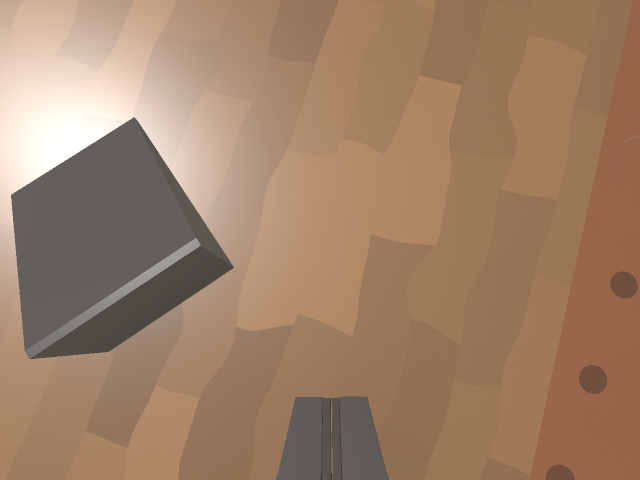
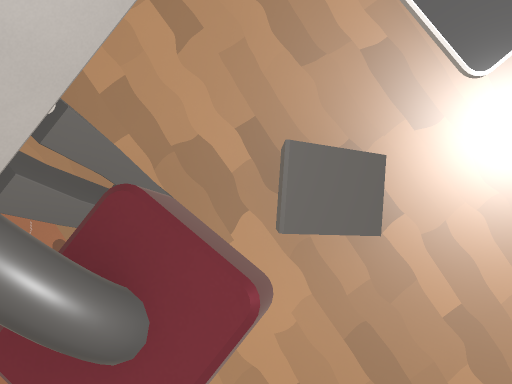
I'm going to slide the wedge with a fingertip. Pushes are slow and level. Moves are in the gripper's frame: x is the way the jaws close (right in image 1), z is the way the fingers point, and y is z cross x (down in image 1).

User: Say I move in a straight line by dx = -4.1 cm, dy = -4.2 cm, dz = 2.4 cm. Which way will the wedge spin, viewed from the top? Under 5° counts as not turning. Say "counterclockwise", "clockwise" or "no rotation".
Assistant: counterclockwise
